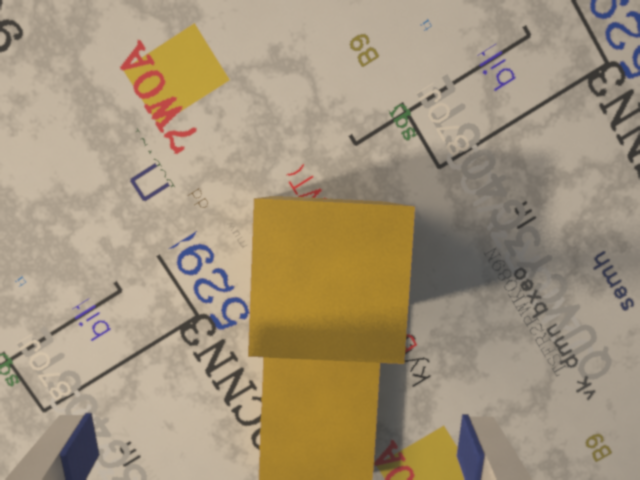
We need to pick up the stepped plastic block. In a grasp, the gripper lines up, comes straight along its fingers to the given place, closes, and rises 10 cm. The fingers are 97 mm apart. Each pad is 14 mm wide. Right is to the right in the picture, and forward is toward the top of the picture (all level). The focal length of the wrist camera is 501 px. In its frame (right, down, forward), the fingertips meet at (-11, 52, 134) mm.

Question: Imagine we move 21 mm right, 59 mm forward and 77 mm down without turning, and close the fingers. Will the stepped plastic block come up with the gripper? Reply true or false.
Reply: true

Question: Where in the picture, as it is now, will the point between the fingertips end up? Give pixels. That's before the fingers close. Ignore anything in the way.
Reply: (341, 205)
